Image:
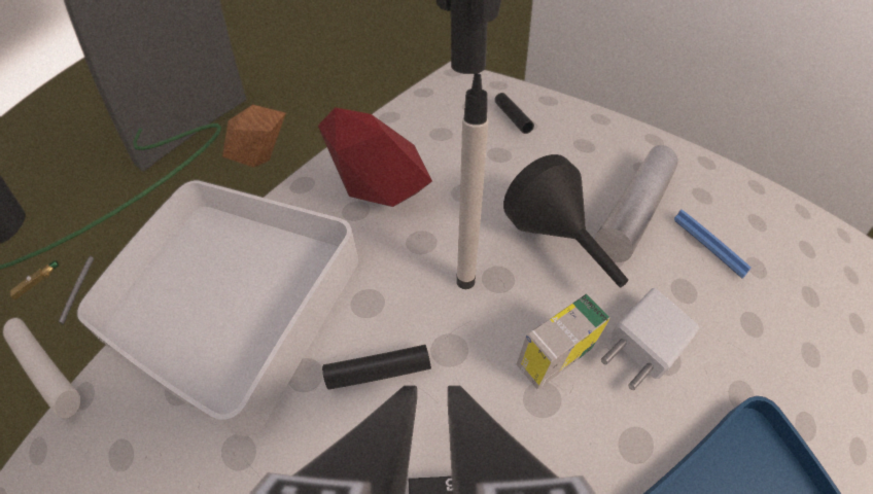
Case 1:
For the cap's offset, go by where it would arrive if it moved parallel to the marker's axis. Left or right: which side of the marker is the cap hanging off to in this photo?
left
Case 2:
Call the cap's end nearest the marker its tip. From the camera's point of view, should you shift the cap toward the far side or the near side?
The near side
